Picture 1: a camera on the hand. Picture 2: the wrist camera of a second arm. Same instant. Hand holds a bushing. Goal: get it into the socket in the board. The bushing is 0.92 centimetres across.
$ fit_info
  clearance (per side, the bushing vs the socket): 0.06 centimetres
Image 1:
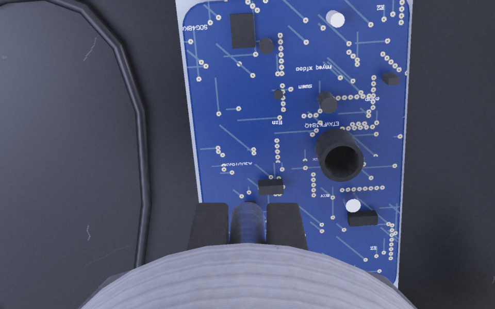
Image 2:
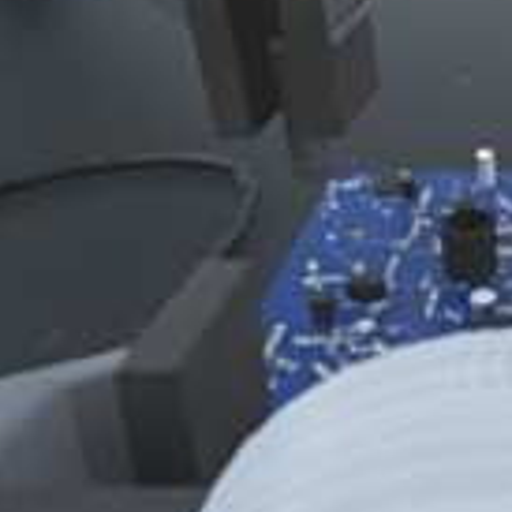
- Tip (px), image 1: [247, 217]
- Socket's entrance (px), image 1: [342, 162]
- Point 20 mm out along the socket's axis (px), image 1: [355, 191]
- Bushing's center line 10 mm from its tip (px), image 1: [247, 235]
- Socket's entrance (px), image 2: [467, 220]
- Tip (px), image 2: [317, 171]
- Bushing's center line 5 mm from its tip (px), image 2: [313, 149]
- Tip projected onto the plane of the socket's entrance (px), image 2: [330, 240]
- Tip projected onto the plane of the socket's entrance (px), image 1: [247, 190]
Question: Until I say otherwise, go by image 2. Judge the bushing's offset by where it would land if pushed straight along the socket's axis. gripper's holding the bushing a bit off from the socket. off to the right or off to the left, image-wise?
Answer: to the left
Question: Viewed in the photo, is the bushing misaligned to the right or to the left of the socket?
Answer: Left
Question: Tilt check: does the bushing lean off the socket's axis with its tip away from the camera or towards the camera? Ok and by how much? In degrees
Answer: 0°
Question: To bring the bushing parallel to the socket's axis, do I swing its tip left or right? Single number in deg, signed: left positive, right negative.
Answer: 0
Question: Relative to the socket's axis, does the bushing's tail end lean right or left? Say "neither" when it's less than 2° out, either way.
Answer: neither
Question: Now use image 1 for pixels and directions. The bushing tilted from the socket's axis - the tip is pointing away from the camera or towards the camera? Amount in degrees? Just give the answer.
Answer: 0°
